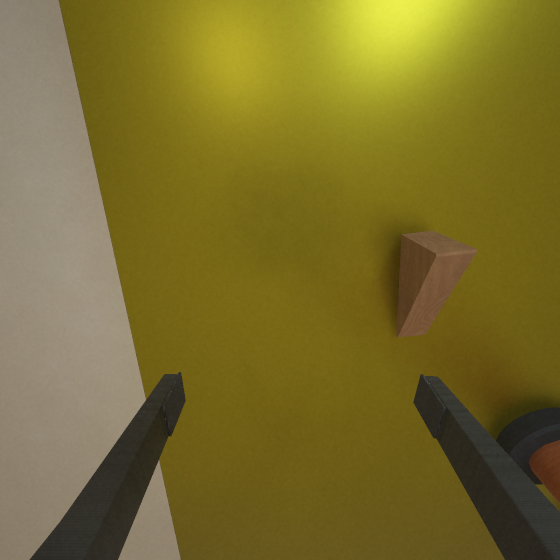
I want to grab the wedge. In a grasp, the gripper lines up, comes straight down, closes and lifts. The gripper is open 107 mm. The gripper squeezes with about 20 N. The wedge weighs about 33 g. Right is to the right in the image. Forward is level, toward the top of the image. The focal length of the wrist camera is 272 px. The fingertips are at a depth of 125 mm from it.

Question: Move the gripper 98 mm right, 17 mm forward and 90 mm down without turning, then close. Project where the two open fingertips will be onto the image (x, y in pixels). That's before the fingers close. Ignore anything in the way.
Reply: (353, 278) and (497, 279)

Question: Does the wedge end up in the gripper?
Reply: Yes

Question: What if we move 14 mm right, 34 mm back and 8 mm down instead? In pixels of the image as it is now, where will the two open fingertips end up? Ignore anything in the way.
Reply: (222, 424) and (423, 426)

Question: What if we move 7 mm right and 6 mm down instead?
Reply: (201, 376) and (424, 378)

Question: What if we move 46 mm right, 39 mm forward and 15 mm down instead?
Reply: (284, 295) and (519, 297)

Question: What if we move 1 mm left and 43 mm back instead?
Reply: (194, 450) and (399, 452)

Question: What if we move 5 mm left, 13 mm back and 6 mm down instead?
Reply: (181, 398) and (397, 399)

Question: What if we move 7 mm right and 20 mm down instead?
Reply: (209, 357) and (411, 359)

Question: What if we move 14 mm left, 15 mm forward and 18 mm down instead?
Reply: (164, 335) and (378, 337)

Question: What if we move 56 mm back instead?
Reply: (197, 466) and (396, 468)
